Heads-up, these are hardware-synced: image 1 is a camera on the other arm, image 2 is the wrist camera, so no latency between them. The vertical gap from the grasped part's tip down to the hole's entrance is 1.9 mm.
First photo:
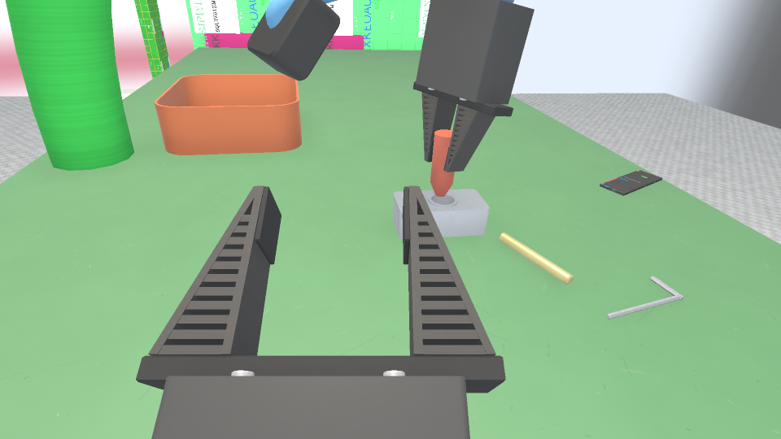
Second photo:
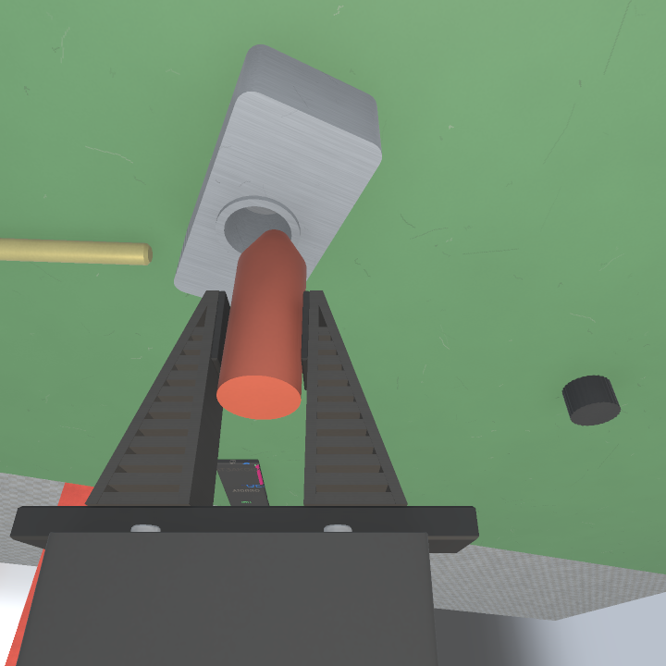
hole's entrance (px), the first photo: (443,199)
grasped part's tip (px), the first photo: (440,194)
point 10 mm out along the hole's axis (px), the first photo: (444,188)
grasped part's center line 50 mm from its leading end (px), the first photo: (446,135)
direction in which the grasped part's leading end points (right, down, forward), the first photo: [-0.04, 0.87, 0.49]
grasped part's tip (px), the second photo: (275,240)
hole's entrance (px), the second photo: (258,233)
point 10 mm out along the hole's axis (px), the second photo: (254,258)
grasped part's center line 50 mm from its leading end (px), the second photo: (259,393)
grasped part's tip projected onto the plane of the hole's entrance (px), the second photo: (275,236)
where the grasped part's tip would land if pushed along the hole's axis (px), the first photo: (439,196)
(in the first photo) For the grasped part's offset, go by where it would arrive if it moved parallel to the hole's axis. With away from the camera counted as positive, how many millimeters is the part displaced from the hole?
4.1 mm
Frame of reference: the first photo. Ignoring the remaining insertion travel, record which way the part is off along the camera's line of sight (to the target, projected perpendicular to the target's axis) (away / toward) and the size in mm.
Away, 4.1 mm
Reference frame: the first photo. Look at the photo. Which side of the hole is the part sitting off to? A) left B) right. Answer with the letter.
A
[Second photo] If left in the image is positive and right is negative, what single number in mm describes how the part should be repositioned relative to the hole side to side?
+4.9 mm
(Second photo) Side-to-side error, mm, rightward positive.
4.9 mm
